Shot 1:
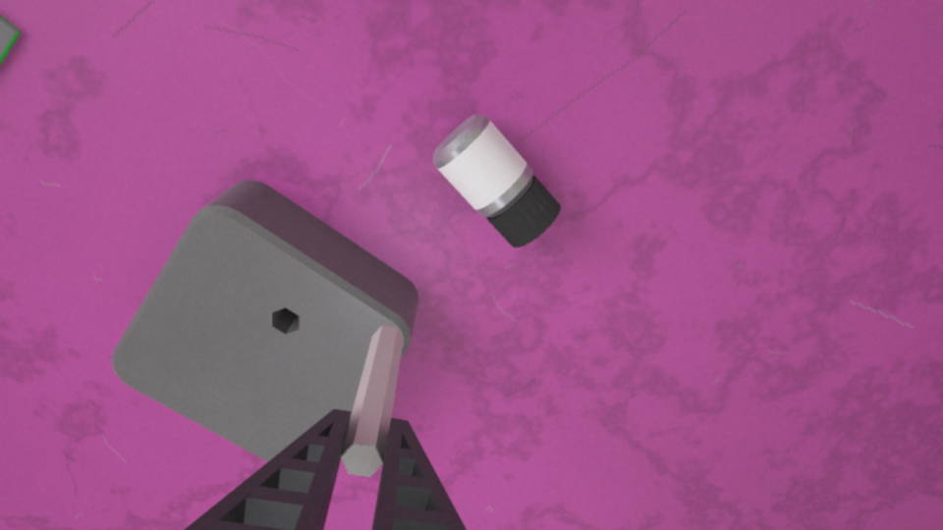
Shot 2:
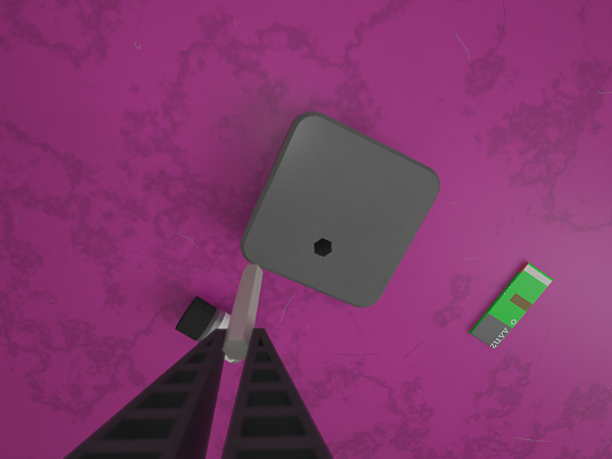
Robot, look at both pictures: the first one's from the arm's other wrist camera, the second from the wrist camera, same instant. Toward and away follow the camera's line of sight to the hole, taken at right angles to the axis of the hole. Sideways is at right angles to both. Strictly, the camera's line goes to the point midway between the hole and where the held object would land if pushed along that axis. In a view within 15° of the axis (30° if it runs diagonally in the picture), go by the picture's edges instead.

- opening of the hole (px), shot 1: x=285, y=321
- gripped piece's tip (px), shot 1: x=388, y=337
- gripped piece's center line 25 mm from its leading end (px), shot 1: x=377, y=384
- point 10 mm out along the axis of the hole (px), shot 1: x=275, y=338
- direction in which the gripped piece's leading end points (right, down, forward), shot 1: [-0.03, -0.34, 0.94]
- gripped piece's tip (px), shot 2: x=252, y=272
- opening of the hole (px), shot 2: x=322, y=247
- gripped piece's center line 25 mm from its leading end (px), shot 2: x=246, y=301
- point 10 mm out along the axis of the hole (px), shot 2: x=325, y=254
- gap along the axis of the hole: 10.3 mm
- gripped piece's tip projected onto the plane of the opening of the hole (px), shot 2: x=254, y=263
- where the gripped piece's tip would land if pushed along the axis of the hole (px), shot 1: x=392, y=320
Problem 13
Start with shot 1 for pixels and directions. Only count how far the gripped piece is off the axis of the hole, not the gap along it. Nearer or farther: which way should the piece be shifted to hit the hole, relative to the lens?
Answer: Farther
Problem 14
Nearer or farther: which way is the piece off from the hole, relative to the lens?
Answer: Nearer
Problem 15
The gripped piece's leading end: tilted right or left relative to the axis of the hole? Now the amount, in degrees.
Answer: 1° left
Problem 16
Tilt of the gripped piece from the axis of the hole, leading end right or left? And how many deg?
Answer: 1° left
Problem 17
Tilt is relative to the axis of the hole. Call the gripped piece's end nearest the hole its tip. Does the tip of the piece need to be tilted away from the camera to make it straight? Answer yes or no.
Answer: no
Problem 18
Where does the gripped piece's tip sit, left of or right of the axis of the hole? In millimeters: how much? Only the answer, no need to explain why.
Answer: 28.9 mm right
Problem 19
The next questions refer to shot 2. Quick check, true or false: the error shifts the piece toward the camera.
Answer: False
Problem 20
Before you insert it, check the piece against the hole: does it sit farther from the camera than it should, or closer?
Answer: Farther
